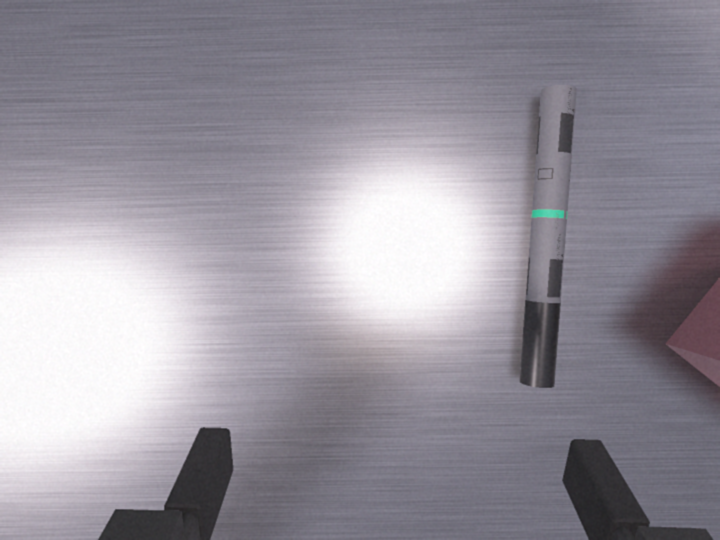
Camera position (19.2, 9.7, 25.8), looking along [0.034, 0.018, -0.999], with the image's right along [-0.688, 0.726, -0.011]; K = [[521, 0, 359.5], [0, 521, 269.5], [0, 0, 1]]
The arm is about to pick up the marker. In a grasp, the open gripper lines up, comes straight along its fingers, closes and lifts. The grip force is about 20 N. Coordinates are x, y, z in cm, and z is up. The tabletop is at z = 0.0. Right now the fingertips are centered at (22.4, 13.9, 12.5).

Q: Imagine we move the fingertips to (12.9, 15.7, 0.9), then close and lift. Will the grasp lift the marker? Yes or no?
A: Yes

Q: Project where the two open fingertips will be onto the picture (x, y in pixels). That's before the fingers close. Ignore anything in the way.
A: (457, 240) and (639, 245)

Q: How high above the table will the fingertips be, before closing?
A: 0.9 cm
